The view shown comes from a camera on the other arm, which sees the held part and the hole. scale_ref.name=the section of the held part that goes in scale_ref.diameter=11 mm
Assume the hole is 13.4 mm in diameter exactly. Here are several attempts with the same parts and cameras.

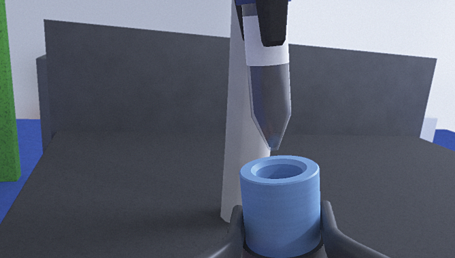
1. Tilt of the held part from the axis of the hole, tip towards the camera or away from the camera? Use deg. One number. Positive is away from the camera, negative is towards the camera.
0
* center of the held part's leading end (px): (273, 149)
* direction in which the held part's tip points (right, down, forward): [0.07, 0.94, 0.34]

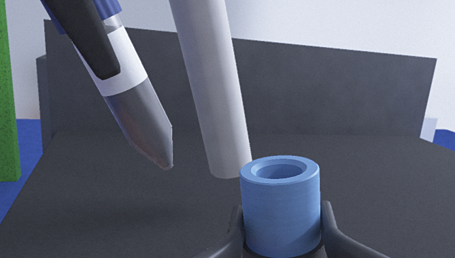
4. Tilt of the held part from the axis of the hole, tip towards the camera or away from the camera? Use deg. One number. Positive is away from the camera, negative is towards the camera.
10
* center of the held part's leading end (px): (167, 167)
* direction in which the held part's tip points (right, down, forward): [0.30, 0.81, 0.51]

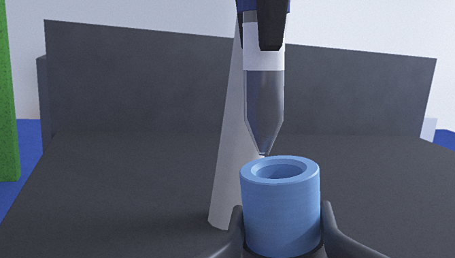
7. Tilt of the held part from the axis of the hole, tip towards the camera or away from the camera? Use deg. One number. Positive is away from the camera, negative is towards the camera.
-5
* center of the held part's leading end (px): (263, 154)
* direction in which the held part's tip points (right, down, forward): [0.00, 0.97, 0.26]

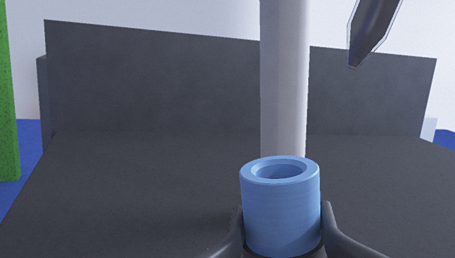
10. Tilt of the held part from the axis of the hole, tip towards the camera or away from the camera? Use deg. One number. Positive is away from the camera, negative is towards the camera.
0
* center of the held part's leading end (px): (351, 68)
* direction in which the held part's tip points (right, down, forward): [-0.32, 0.87, 0.36]

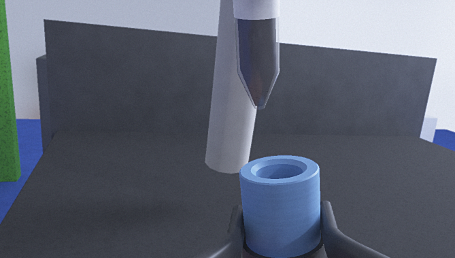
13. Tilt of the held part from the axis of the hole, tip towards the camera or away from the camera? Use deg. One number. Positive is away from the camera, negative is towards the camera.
8
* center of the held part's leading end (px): (259, 107)
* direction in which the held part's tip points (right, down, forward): [0.02, 0.88, 0.48]

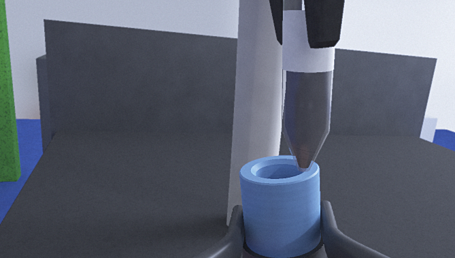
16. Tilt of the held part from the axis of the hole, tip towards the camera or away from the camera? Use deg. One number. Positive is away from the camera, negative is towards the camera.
1
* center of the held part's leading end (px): (303, 169)
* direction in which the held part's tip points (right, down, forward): [0.00, 0.93, 0.36]

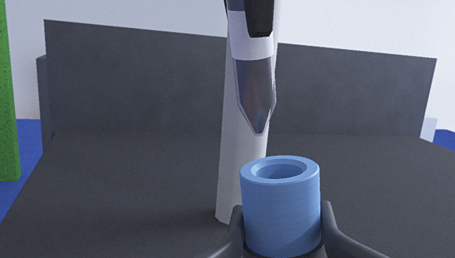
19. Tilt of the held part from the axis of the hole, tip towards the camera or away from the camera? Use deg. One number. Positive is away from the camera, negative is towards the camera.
10
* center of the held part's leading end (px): (259, 134)
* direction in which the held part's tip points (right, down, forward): [0.06, 0.86, 0.50]

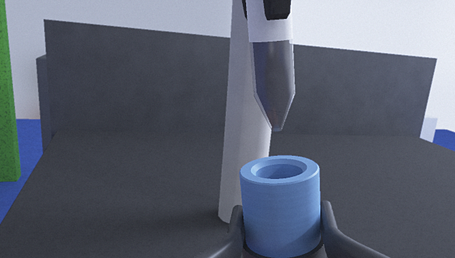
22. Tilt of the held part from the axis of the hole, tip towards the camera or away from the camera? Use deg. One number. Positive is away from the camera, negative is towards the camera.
0
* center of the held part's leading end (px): (276, 130)
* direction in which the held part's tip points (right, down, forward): [0.07, 0.94, 0.34]
